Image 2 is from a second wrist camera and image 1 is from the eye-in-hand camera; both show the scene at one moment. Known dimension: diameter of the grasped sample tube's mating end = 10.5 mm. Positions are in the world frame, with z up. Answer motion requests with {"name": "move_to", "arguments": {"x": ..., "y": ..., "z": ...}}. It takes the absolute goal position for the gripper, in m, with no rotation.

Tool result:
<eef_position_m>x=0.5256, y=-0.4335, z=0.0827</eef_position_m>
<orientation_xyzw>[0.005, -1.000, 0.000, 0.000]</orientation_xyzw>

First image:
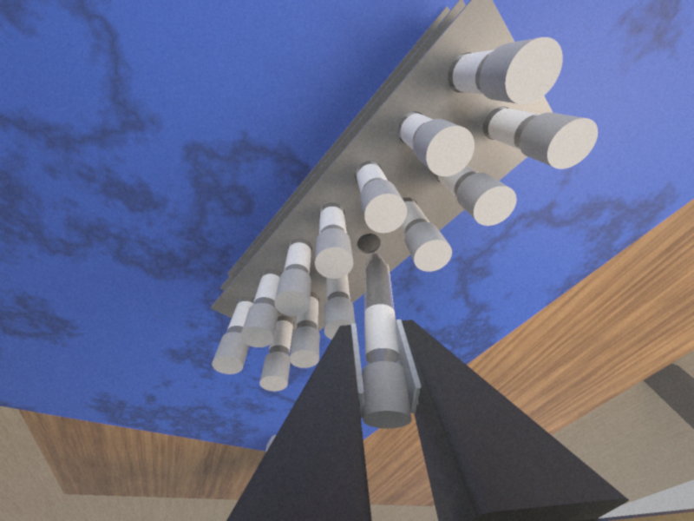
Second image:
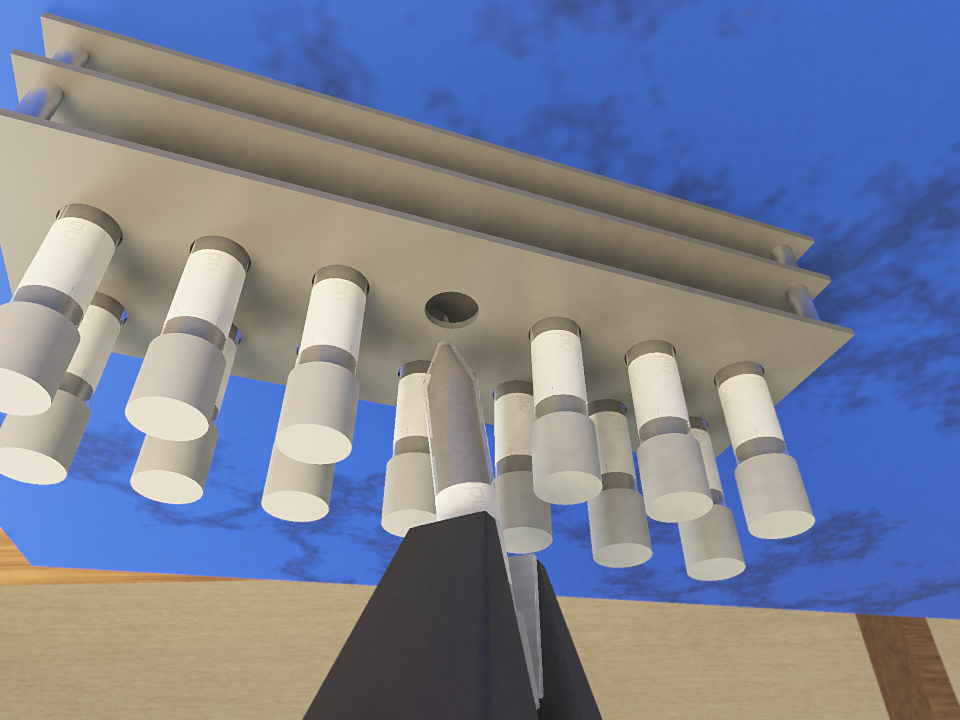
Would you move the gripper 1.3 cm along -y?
{"name": "move_to", "arguments": {"x": 0.5256, "y": -0.4465, "z": 0.0827}}
